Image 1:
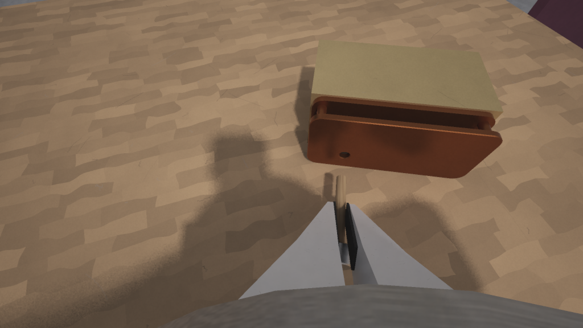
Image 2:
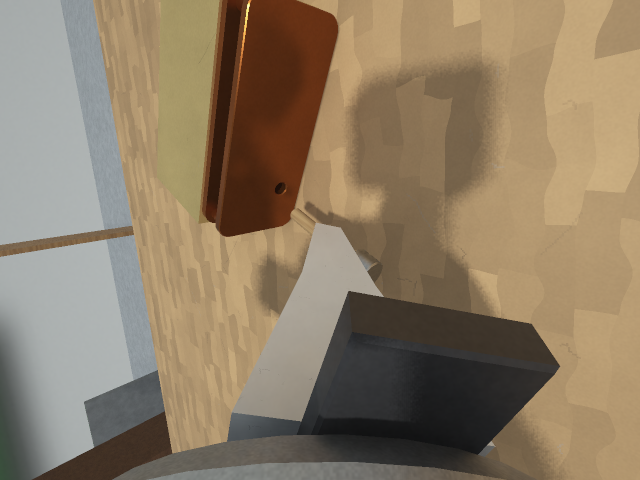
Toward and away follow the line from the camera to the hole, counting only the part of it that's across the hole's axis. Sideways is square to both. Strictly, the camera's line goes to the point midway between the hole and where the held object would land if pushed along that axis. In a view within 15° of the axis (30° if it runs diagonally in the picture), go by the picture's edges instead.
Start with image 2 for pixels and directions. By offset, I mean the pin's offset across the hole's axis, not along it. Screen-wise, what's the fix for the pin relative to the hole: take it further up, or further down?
Take it further up on the screen.
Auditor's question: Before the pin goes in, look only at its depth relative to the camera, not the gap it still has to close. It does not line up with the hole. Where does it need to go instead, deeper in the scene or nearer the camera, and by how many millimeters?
Deeper in the scene, 3.2 mm
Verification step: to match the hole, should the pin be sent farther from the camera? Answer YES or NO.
YES
